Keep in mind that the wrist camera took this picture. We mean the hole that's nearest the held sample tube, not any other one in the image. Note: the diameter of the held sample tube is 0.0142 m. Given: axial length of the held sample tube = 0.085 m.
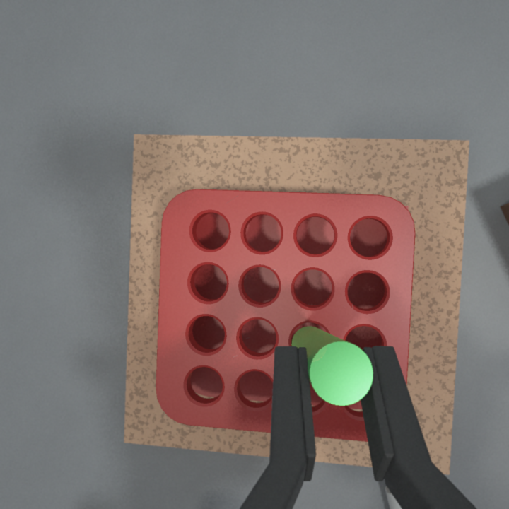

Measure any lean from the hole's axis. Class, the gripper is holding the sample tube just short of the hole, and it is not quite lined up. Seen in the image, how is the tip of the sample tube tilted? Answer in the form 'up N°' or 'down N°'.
down 8°

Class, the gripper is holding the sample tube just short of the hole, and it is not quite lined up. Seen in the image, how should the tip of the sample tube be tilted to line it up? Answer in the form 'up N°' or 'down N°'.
up 8°

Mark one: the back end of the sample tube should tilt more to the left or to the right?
left

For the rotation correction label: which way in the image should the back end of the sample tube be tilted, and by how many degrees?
Left, 6°
